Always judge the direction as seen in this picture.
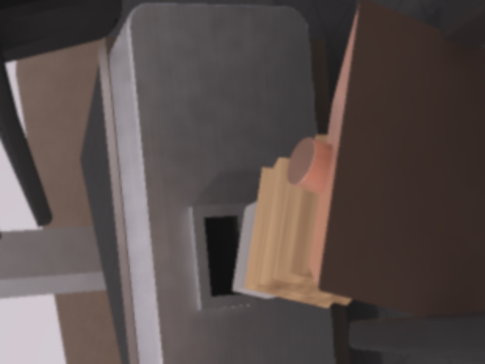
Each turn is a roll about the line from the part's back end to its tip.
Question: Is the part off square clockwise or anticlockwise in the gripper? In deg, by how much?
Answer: 6.0 degrees clockwise
